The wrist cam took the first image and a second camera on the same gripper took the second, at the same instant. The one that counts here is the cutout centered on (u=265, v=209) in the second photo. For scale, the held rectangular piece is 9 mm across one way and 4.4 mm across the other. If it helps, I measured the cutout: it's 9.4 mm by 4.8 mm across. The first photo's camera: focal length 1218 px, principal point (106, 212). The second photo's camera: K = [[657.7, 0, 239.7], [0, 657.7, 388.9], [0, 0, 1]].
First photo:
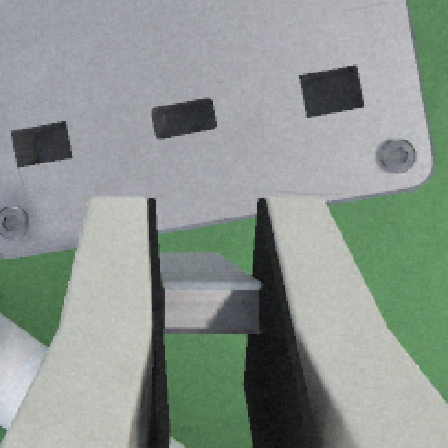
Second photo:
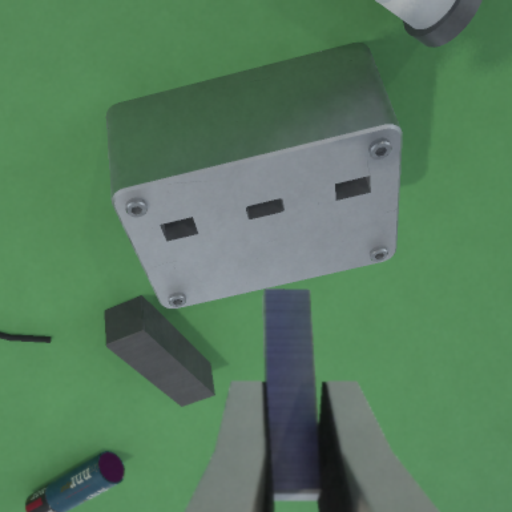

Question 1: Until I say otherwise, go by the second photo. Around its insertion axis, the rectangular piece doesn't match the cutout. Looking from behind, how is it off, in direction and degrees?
Clockwise by 10.1°
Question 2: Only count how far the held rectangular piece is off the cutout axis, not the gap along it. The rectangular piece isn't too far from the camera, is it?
No, it isn't.
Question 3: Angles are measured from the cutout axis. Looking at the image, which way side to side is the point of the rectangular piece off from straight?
Right
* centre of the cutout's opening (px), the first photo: (183, 118)
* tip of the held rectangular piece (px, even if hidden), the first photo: (182, 271)
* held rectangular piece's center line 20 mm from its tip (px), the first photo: (194, 286)
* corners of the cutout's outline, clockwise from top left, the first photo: (150, 108), (212, 96), (217, 128), (155, 139)
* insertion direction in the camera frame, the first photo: [0.15, -0.04, 0.99]
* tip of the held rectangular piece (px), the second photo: (286, 294)
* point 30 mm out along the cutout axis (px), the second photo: (286, 305)
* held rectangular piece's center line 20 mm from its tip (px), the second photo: (289, 384)
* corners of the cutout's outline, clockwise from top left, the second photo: (245, 206), (282, 197), (284, 211), (248, 220)
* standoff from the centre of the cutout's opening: 42 mm
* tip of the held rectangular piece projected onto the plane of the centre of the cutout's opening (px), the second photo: (253, 147)
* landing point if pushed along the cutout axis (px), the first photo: (205, 247)
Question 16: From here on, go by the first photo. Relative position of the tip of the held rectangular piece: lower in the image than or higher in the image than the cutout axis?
lower
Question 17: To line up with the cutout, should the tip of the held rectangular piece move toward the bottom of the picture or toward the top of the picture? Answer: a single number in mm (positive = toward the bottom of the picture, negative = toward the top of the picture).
-19
